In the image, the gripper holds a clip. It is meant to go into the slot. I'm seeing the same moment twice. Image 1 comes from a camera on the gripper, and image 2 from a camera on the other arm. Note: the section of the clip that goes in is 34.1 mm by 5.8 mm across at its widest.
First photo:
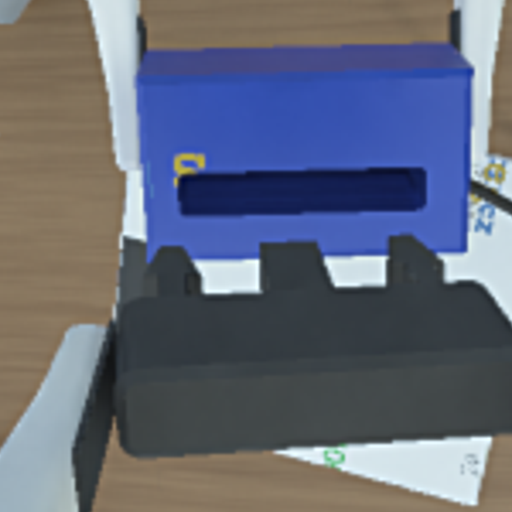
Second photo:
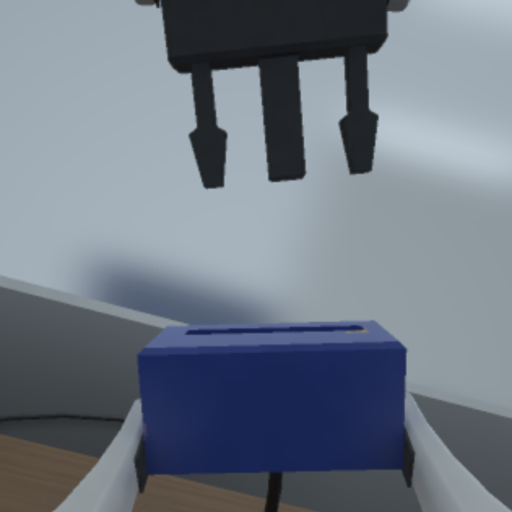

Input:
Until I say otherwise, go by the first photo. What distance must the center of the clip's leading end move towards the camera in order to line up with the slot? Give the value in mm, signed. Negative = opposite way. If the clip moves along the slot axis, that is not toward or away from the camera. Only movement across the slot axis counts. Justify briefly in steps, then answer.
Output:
The first photo: leading end at (287, 263), slot at (302, 192)
The second photo: leading end at (287, 179), slot at (274, 330)
Let g be the gap along the axis, d the offset away from the first photo's camera, and s the offset to the right in the first photo
s ≈ -3.1 mm
In the first photo it looks 8.0 mm out along the axis: 0.27 g + 0.96 d + 0.03 s = 8.0
In the second photo it looks 27.6 mm out along the axis: 0.99 g + 0.16 d - 0.02 s = 27.6
Solving: g = 27.7 mm, d = 0.6 mm
So: 0.6
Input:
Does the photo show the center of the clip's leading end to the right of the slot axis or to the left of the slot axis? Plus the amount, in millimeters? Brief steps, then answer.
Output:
Leading end at (287, 263), slot at (302, 192)
Gap along the axis ≈ 27.8 mm
Pushed straight in, it lands at (281, 200)
Its miss has a component of 22.3 px to the left
Scale that way ≈ 7.18 px/mm
Offset = 22.3 / 7.18 = 3.1 mm
So: left, 3.1 mm
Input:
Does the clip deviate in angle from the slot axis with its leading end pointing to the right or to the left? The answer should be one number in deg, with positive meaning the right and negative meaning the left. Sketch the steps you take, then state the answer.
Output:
Leading end at (287, 263)
30 mm back along its center line: (317, 361)
If it were straight, that would be at (297, 362)
The difference has a component of 20.0 px to the right
At about 10.37 px/mm, that's 20.0 / 10.37 = 1.9 mm
Its rear end leans asin(1.9 / 30) = 4° that way, so its leading end points to the left
So: -4
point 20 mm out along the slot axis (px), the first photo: (309, 234)
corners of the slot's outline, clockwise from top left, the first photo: (176, 173), (427, 166), (426, 210), (179, 217)
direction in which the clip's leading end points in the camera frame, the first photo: [-0.11, -0.37, 0.92]
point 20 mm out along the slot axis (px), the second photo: (271, 224)
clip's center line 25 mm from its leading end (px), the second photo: (275, 29)
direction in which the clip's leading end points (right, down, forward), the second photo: [0.09, 0.96, 0.26]
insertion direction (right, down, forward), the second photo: [0.03, 0.97, 0.26]
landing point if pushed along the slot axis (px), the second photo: (289, 328)
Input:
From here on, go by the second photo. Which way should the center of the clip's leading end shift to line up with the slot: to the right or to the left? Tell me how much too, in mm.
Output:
left, 3.0 mm
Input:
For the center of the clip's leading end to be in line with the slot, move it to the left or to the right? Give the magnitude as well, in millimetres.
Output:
left, 3.0 mm
